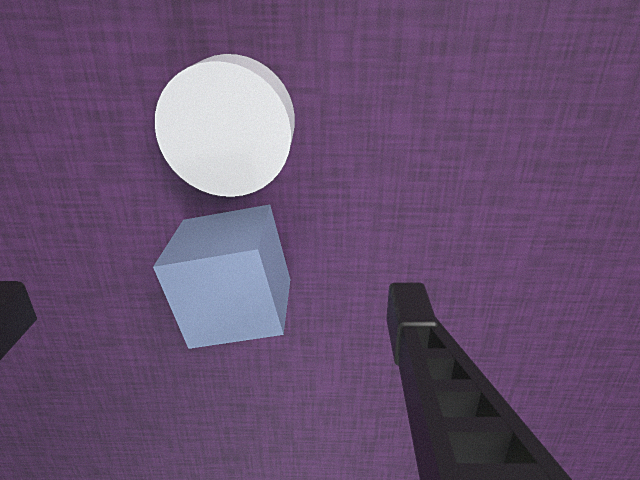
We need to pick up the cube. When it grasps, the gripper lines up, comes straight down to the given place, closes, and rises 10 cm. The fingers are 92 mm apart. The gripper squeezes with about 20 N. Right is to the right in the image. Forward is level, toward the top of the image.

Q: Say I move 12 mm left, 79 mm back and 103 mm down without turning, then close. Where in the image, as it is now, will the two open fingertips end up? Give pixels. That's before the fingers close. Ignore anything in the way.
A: (163, 307) and (332, 307)

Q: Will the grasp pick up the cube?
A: No
